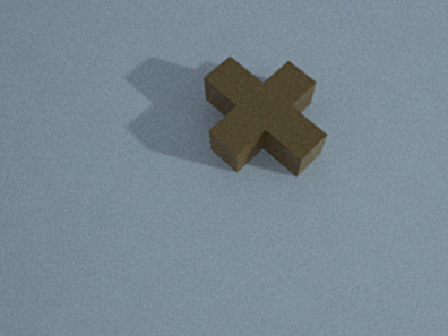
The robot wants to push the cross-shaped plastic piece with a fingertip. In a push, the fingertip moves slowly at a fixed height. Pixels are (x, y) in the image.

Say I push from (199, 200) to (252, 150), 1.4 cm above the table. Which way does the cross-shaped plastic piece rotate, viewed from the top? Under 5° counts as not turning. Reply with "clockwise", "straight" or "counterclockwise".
counterclockwise
